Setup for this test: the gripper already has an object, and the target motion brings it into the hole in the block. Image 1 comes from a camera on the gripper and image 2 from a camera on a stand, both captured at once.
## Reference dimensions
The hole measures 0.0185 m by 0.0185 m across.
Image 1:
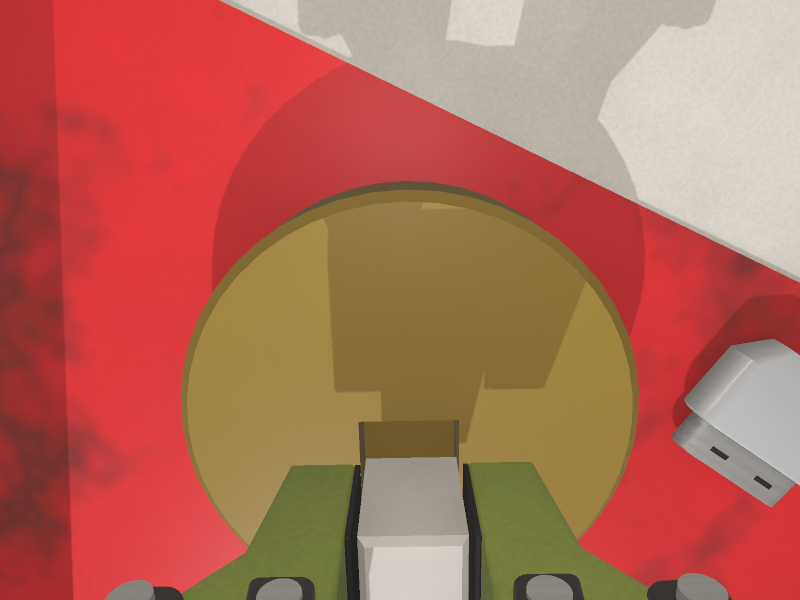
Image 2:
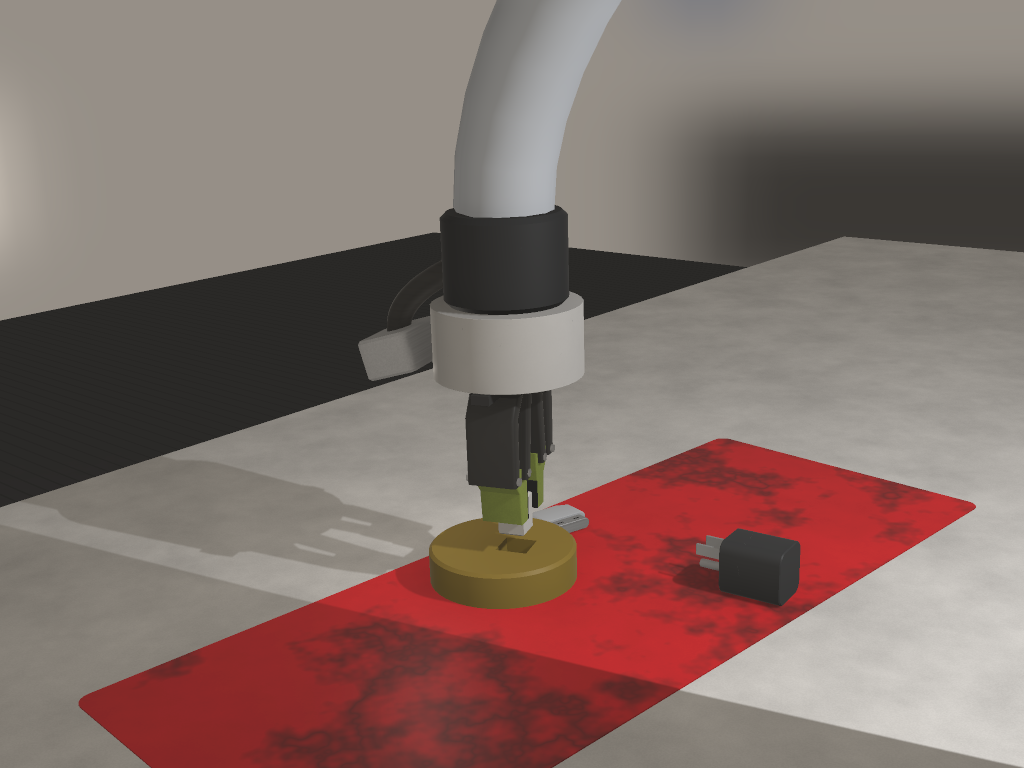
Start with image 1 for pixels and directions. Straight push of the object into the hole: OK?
Yes. It's lined up and straight, so slide it straight in.
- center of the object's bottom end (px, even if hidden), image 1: (411, 493)
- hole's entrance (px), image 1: (409, 465)
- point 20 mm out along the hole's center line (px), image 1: (410, 534)
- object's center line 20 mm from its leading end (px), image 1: (413, 576)
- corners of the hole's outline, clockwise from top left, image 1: (358, 421), (459, 420), (458, 507), (362, 509)
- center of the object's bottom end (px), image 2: (515, 530)
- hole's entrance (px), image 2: (516, 545)
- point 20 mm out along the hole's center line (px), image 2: (515, 513)
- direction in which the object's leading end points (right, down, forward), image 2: [0.03, 0.96, 0.28]
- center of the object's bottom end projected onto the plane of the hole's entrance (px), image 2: (516, 545)
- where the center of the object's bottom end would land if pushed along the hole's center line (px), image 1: (411, 465)
